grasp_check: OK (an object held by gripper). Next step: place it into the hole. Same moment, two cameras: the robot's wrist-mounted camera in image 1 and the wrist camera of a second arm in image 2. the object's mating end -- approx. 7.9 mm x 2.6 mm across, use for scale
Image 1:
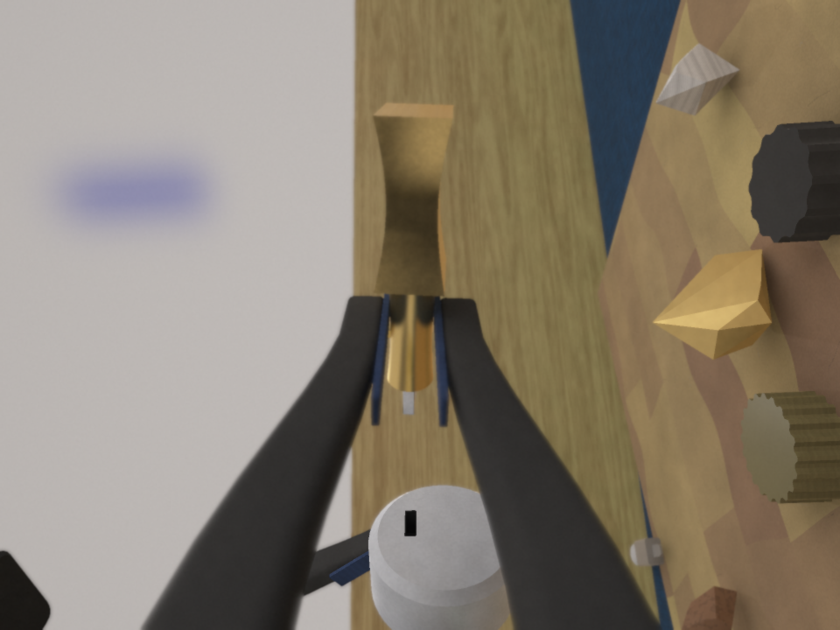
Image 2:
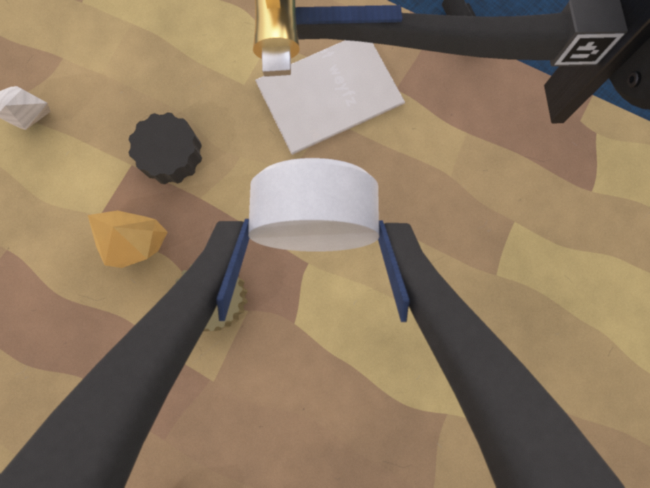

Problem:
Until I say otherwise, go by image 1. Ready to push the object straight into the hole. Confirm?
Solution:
No. Tilt the object's rear end 2° to the left and 3° toward the viewer, pivoting on its tip. Turn it 3° anticlockwise, as seen from its rear end. Shift the object 7.9 mm toward the viewer. Then guide it straight in.

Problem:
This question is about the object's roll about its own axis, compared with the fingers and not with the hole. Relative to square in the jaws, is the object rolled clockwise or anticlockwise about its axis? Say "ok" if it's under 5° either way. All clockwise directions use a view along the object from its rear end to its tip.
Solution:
ok
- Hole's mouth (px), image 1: (410, 523)
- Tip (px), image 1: (409, 405)
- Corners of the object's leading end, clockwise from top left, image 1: (405, 395), (416, 396), (414, 415), (402, 414)
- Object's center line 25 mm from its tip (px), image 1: (412, 305)
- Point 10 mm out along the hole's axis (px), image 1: (409, 491)
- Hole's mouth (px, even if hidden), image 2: (303, 169)
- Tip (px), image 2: (276, 73)
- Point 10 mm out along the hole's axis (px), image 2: (303, 135)
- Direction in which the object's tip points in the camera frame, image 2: [0.05, 0.96, -0.26]
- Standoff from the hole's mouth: 28.8 mm
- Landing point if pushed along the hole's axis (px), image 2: (273, 169)
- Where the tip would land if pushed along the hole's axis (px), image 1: (411, 498)

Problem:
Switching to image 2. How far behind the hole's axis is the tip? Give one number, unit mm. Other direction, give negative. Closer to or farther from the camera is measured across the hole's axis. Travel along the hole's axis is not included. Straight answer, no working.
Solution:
0.7

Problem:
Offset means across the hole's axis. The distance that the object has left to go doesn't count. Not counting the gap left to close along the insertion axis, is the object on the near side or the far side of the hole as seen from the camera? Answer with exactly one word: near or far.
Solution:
far
